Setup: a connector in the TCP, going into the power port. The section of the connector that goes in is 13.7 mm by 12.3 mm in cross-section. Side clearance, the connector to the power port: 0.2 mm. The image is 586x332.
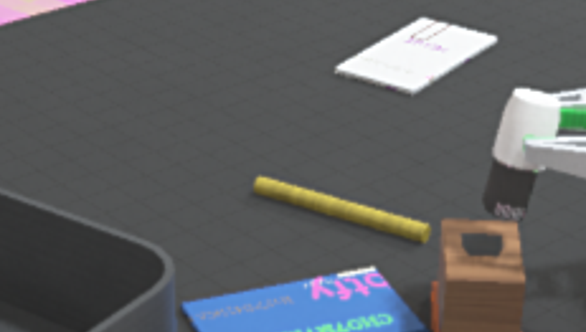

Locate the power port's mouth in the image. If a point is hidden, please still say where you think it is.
(482, 244)
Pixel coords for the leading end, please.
(503, 211)
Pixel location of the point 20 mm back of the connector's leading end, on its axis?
(522, 149)
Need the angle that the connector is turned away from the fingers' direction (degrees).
81.0
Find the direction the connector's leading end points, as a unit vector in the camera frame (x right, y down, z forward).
[-0.21, 0.91, 0.35]
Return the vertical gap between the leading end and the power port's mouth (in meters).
0.0118
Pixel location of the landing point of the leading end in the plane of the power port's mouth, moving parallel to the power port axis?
(500, 245)
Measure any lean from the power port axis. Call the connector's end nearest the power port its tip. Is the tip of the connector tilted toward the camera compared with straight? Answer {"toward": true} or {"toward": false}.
{"toward": true}
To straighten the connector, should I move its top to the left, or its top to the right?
Top to the left
